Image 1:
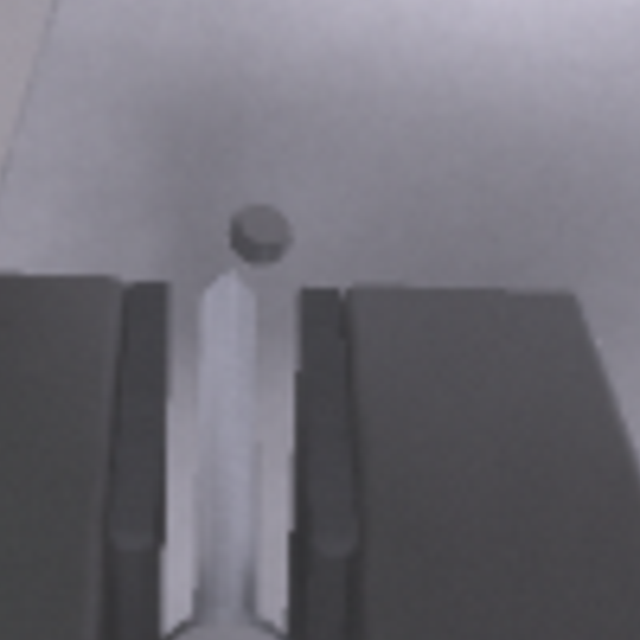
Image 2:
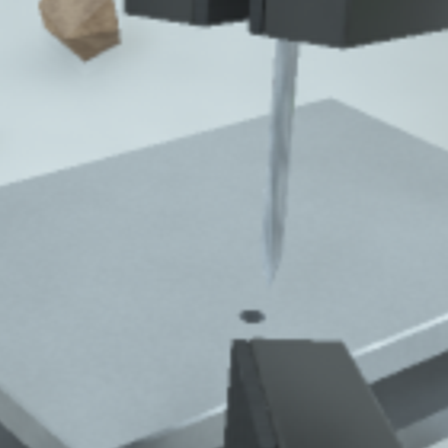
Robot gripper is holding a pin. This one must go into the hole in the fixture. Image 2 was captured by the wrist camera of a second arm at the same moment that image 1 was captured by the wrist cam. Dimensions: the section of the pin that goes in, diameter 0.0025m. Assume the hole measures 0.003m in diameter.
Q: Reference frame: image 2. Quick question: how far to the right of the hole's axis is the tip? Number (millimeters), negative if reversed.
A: 1.6

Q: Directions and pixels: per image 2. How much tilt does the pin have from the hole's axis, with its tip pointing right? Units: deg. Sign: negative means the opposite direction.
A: 0

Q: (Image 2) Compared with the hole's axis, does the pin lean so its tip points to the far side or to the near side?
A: near side

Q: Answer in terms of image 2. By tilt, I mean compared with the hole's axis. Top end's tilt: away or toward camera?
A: away

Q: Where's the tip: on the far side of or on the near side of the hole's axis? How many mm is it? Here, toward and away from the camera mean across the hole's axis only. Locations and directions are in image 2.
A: far side, 0.5 mm
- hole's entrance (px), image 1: (260, 234)
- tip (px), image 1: (229, 276)
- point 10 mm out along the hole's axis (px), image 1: (242, 281)
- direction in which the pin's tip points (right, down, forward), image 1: [-0.07, -0.43, 0.90]
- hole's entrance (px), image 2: (252, 316)
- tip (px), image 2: (268, 286)
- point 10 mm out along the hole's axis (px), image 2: (257, 236)
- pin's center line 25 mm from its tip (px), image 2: (286, 59)
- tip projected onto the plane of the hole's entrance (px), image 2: (266, 315)
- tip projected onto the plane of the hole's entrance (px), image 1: (235, 259)
